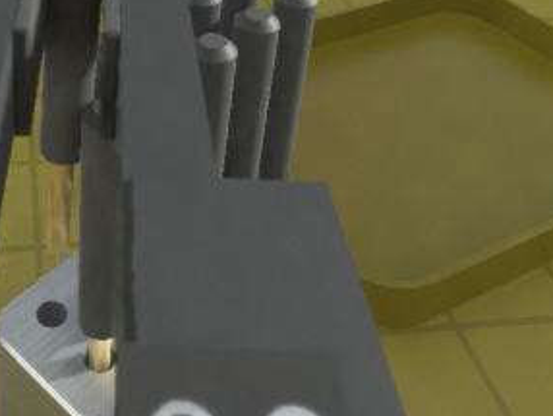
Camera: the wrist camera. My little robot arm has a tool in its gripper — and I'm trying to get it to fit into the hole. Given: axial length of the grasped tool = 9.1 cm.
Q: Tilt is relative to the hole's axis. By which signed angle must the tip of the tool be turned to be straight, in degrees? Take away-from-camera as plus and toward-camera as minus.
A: -4°

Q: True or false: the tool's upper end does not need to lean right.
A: true

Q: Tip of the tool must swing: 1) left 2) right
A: 2

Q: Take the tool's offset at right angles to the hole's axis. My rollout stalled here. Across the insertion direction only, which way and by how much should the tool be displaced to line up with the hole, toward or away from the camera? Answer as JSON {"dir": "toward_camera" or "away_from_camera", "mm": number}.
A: {"dir": "away_from_camera", "mm": 1.1}

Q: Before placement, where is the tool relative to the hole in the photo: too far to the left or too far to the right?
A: It's too far to the right.

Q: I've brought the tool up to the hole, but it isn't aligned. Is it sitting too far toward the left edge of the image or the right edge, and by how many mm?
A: The right edge, 1.0 mm
